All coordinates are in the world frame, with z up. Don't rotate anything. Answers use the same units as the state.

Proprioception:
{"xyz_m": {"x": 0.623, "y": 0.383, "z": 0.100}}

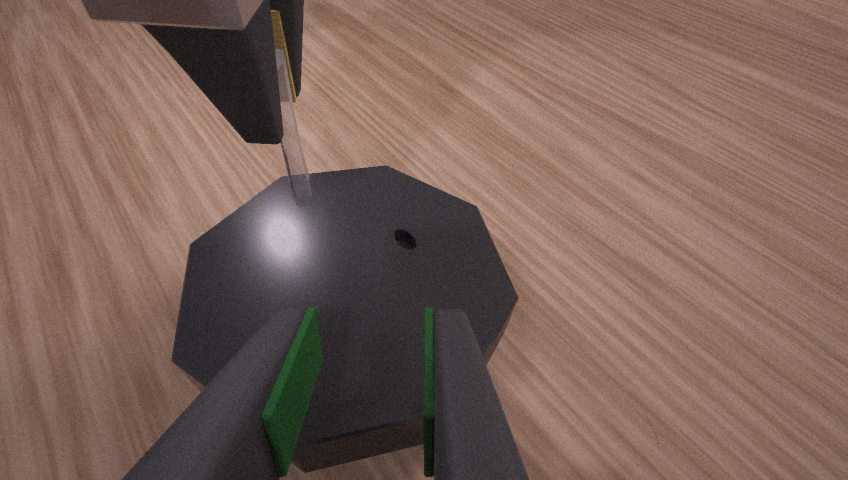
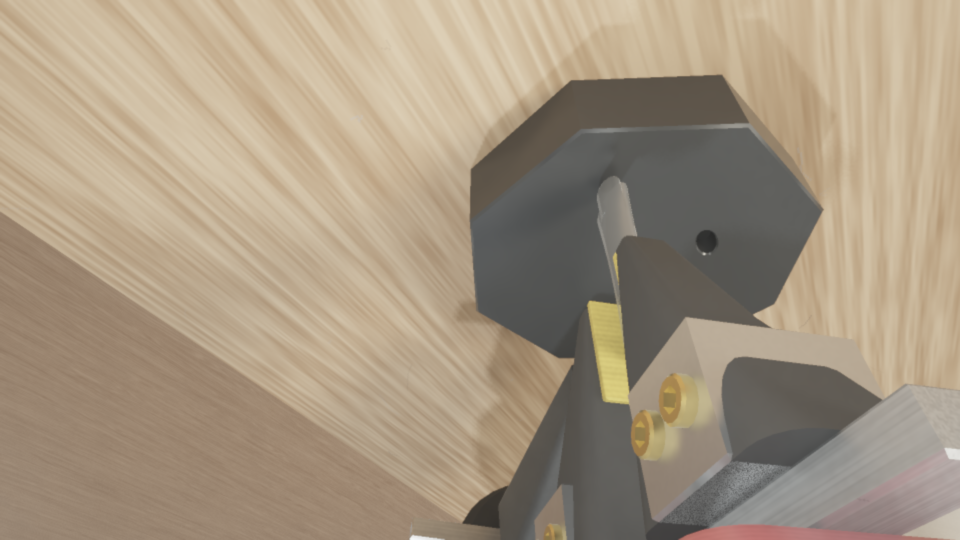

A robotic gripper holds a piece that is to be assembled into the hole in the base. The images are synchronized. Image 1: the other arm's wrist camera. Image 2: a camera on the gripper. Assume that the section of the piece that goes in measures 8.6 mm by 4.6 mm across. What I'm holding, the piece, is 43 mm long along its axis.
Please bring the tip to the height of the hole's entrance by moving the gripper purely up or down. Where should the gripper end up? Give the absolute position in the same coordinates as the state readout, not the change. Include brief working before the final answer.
Now at {"x": 0.623, "y": 0.383, "z": 0.100}
Move by {"x": 0.000, "y": 0.000, "z": -0.002}
x: 0.623 + 0.000 = 0.623
y: 0.383 + 0.000 = 0.383
z: 0.100 - 0.002 = 0.098
=> {"x": 0.623, "y": 0.383, "z": 0.098}
